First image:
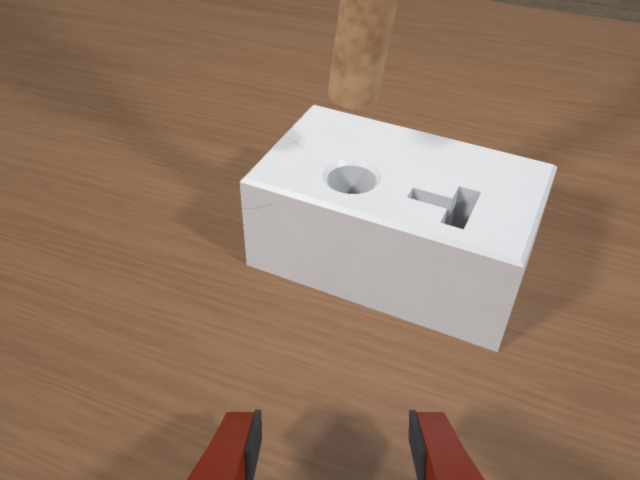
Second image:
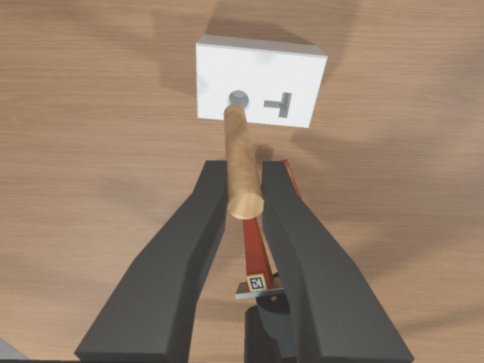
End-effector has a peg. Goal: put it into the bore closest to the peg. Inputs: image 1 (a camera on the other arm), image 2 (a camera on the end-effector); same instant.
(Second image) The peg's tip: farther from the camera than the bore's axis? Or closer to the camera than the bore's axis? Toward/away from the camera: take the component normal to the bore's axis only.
Closer

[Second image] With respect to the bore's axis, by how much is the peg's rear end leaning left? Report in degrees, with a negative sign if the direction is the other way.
-6

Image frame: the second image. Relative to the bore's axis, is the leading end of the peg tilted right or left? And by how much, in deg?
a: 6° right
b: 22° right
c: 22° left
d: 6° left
d

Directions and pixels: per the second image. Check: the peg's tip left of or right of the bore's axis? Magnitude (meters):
Left, 0.001 m

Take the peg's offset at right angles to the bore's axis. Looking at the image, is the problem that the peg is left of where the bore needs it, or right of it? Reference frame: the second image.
It's left of it.
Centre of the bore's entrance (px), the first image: [351, 176]
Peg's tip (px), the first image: [352, 95]
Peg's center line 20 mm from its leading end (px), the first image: [364, 25]
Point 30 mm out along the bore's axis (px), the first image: [357, 82]
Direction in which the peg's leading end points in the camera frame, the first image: [-0.11, 0.71, 0.70]
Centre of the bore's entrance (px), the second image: [238, 101]
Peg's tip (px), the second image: [234, 114]
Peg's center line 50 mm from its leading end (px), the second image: [240, 160]
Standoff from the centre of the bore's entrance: 0.026 m
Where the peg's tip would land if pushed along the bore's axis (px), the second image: [236, 99]
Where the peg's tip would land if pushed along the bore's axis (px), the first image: [348, 173]
